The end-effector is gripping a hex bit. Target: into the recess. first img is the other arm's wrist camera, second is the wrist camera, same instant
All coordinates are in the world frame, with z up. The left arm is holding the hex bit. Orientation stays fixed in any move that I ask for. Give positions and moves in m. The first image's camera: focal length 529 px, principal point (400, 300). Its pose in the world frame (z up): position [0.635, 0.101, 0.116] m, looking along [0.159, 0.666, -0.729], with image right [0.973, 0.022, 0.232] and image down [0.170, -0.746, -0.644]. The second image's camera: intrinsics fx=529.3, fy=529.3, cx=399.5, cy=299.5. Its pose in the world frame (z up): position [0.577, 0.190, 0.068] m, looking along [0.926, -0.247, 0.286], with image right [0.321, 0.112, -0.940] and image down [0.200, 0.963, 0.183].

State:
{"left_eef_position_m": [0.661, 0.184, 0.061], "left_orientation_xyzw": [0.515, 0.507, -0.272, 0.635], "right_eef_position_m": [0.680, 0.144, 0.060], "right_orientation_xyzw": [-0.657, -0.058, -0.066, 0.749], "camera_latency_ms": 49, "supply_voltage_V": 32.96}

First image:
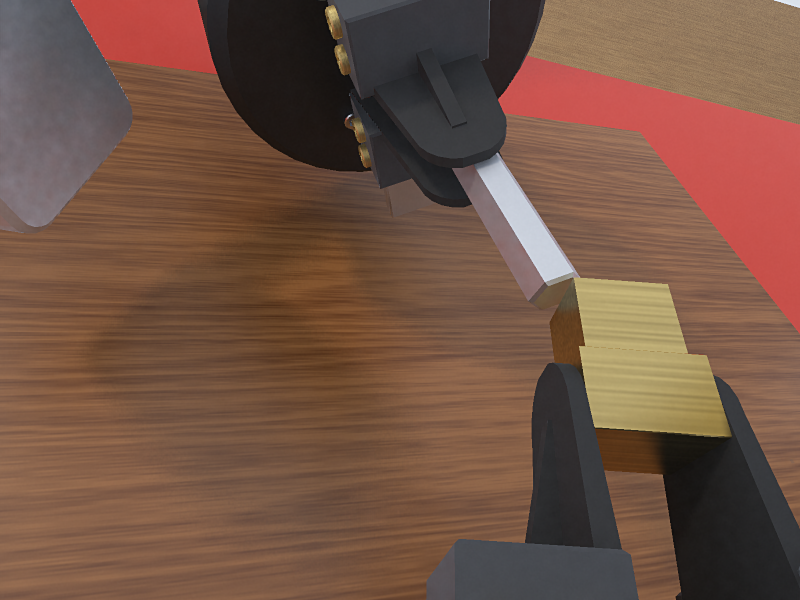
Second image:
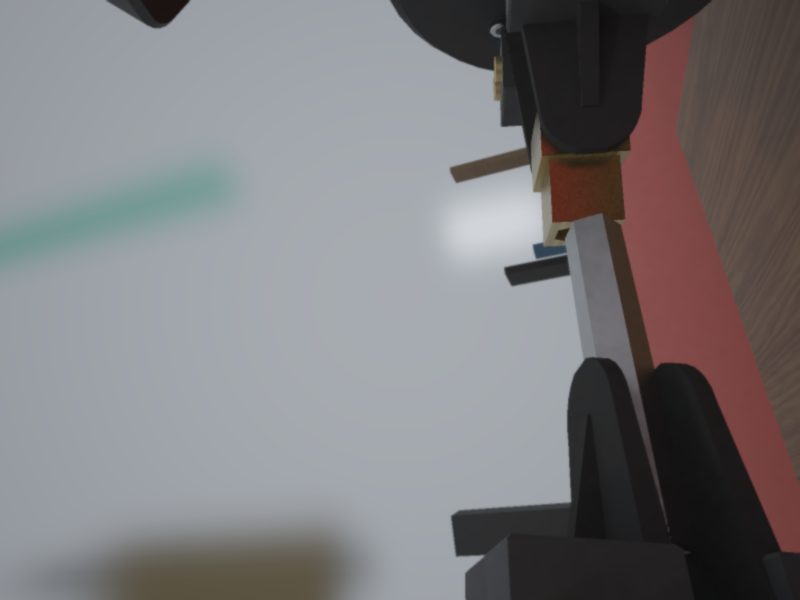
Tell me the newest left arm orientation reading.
[0.515, 0.507, -0.272, 0.635]
